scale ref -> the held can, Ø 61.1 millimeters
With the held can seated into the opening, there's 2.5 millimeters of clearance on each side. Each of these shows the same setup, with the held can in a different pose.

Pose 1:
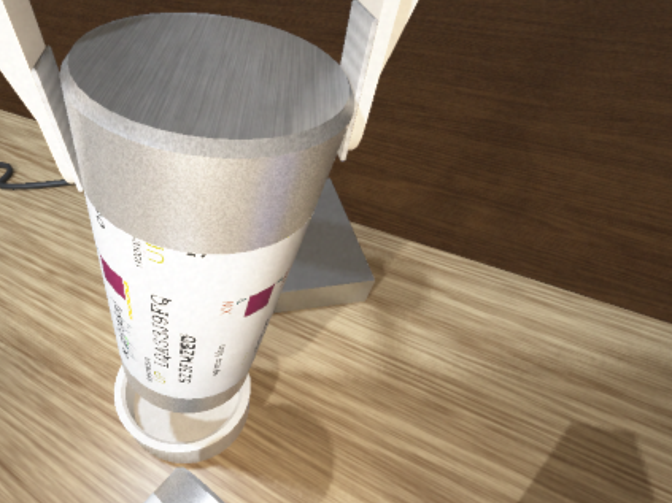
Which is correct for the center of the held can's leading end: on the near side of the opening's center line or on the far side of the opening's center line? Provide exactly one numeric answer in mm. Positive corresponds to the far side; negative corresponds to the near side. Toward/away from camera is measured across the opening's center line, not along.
-3.1
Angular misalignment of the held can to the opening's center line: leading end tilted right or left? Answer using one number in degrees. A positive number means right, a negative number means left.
-10
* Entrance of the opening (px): (181, 384)
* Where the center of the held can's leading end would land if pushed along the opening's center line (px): (193, 385)

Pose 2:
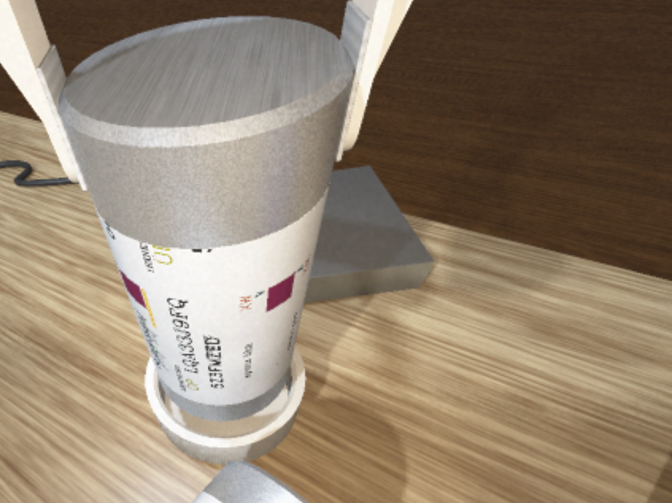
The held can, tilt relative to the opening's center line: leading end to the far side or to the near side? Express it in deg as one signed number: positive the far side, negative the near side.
0
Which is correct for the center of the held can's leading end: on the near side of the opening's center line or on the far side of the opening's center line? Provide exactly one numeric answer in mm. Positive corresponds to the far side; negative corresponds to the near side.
0.0
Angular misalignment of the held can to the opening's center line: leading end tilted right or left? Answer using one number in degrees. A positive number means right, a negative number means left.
0
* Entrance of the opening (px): (223, 371)
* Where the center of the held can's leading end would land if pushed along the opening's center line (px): (223, 371)
